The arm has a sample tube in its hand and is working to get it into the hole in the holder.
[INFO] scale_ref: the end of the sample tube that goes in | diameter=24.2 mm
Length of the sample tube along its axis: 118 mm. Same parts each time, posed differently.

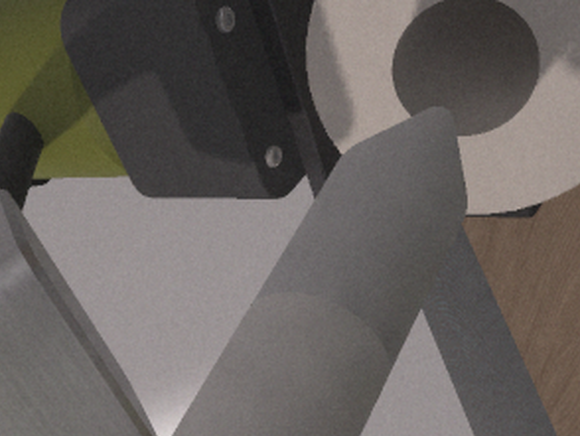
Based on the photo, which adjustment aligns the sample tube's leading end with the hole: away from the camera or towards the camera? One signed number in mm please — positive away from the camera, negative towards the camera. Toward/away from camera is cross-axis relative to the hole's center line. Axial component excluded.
-4.1
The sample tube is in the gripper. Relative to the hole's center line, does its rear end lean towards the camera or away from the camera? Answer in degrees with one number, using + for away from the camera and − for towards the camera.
3.2

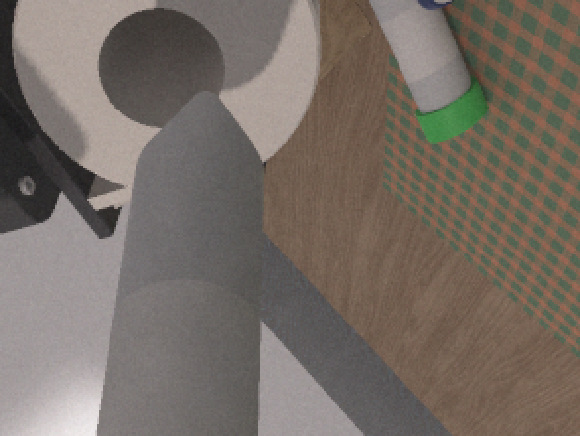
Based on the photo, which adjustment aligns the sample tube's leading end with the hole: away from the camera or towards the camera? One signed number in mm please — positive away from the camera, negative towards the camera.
1.2
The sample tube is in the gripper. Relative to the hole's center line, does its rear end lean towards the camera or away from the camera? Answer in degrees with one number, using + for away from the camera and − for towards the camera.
0.0
